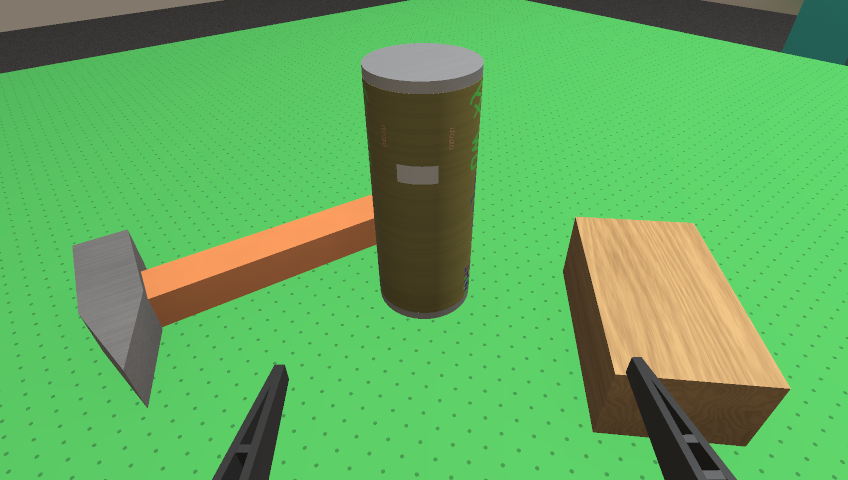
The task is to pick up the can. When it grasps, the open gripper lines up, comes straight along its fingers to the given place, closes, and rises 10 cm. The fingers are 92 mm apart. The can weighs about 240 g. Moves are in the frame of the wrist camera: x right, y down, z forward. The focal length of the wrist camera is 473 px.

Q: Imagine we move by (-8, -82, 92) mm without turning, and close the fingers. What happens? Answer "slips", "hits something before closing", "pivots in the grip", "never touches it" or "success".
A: success

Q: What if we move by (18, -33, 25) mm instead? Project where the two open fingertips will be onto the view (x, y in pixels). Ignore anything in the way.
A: (364, 247) and (648, 242)

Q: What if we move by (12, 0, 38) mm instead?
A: (352, 341) and (615, 336)

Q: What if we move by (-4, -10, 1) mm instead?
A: (273, 334) and (612, 328)

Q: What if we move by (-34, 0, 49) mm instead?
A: (232, 335) and (479, 330)

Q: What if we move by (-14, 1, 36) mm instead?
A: (275, 346) and (542, 341)

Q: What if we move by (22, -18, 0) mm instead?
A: (368, 304) and (709, 298)

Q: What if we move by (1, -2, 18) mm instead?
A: (307, 349) and (608, 343)

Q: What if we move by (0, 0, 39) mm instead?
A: (319, 340) and (580, 335)
